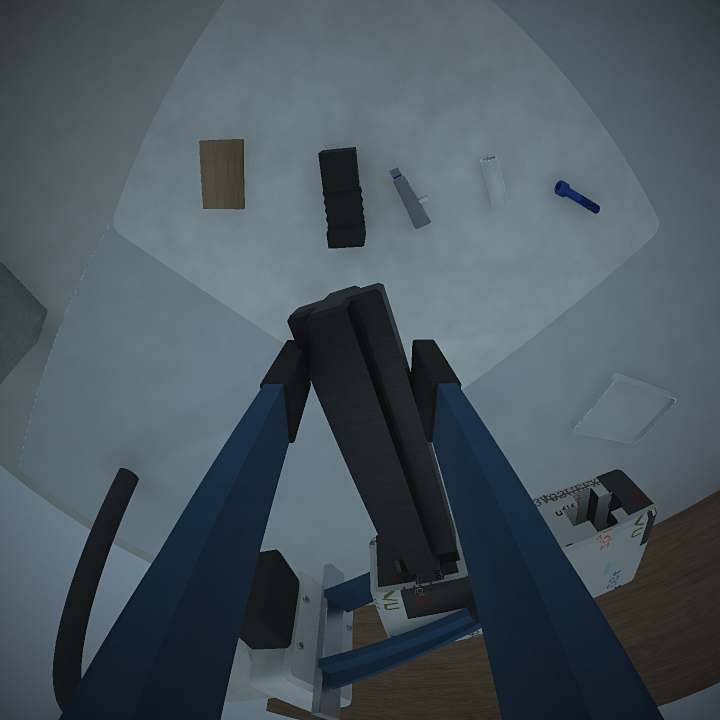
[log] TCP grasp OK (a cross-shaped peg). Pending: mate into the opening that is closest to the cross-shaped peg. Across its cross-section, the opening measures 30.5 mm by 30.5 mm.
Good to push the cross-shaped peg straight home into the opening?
No. Tilt the cross-shaped peg's tail end 6° to the right and 2° away from the viewer, pivoting on its leading end. Twist it 8° anticlockwise, as seen from its tail end. Shift the cross-shaped peg 2 mm away from the viewer. Then push it straight in.
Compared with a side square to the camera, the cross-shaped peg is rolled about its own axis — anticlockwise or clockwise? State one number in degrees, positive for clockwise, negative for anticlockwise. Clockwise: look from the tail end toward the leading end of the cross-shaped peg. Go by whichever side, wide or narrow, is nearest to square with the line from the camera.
14
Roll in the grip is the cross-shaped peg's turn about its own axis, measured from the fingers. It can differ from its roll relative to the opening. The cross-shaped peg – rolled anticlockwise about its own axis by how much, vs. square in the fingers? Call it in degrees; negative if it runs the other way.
-7
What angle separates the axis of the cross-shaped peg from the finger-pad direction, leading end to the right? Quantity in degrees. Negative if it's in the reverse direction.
18
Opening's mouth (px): (425, 557)
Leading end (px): (424, 548)
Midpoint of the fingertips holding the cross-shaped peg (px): (360, 364)
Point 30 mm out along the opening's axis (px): (417, 512)
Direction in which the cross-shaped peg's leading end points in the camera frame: [0.32, 0.90, 0.32]
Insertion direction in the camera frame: [0.22, 0.93, 0.28]
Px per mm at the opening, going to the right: 2.2
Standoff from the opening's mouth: 9 mm
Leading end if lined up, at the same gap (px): (423, 544)
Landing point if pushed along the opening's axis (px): (426, 561)
